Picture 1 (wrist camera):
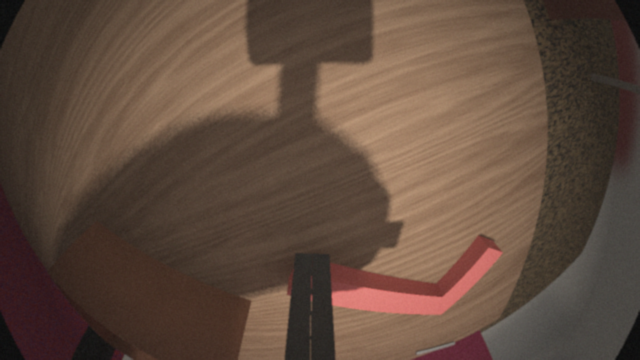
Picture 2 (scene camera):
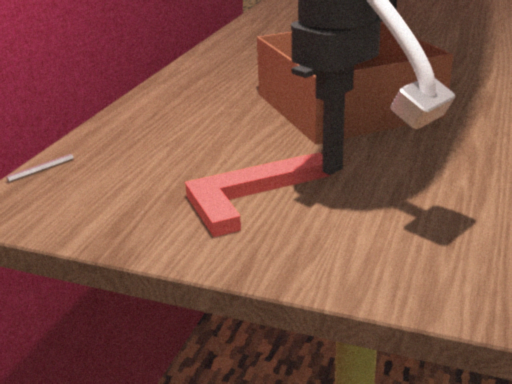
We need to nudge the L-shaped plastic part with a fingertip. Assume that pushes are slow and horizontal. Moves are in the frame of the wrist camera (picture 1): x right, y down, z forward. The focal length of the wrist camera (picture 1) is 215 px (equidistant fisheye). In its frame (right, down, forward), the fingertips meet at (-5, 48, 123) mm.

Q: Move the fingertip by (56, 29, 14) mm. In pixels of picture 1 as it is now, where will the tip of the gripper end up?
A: (390, 285)

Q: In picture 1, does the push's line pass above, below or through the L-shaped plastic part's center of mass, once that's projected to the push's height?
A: Through it

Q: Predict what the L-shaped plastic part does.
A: It slides along with almost no turn.
